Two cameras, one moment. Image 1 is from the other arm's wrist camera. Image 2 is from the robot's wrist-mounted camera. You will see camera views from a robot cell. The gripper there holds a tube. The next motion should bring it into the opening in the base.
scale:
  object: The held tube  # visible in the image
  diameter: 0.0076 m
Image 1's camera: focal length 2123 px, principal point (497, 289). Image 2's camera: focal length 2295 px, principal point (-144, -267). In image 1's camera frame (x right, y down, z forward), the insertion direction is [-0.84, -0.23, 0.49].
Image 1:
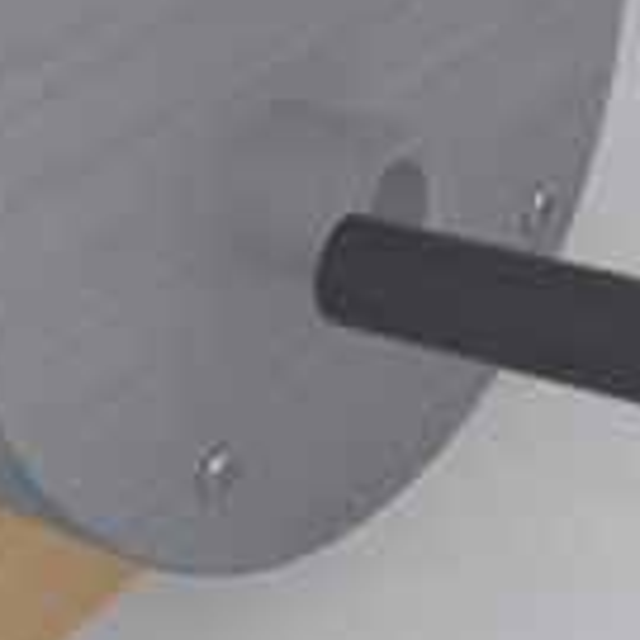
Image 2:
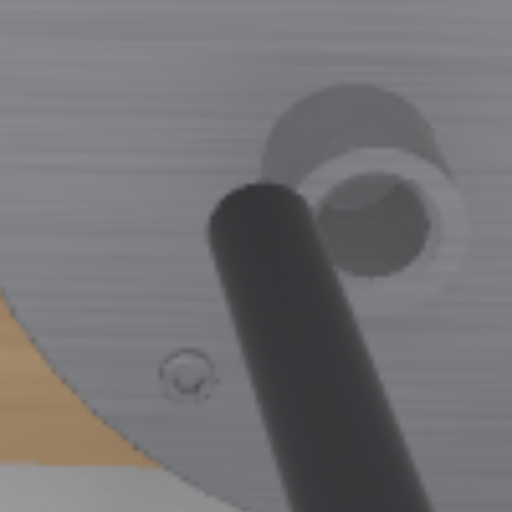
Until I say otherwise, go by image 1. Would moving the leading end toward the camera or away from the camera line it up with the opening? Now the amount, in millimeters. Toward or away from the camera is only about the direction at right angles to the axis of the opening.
7 mm away

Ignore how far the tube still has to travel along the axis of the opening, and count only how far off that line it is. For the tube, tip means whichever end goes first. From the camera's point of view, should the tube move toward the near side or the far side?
Toward the far side.

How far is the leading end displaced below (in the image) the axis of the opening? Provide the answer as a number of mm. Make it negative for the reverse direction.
4

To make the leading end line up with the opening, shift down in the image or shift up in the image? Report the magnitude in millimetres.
4 mm up

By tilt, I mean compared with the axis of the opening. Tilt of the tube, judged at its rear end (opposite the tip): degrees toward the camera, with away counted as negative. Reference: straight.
-2.1°

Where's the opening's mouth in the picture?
(404, 218)

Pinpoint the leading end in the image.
(348, 269)

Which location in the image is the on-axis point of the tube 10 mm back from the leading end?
(478, 301)

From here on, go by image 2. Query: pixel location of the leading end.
(261, 232)

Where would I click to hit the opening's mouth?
(374, 233)

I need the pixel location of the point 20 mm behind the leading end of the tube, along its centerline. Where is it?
(316, 387)

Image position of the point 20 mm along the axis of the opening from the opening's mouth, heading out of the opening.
(430, 387)

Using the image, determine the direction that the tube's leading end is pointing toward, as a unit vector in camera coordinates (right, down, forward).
[0.00, -0.27, 0.96]

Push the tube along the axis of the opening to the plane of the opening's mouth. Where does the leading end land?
(259, 224)

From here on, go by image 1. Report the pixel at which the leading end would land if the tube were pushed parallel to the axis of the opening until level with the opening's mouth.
(334, 265)

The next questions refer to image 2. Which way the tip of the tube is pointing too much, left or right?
It points too much to the left.

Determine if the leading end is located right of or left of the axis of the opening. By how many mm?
7 mm left
